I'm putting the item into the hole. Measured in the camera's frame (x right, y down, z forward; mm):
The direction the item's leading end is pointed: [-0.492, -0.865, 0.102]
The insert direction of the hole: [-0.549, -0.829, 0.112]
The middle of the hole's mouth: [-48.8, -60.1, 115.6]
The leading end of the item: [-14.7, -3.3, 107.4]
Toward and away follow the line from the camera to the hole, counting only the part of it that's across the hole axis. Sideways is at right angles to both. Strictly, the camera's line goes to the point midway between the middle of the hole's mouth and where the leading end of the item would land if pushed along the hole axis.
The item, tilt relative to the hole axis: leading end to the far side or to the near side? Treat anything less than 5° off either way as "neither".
neither
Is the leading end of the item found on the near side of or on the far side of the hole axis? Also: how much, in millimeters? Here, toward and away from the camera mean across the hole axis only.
1 mm to the near side
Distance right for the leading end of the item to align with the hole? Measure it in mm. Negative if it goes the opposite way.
+3
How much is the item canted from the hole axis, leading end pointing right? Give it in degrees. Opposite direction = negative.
+3.8
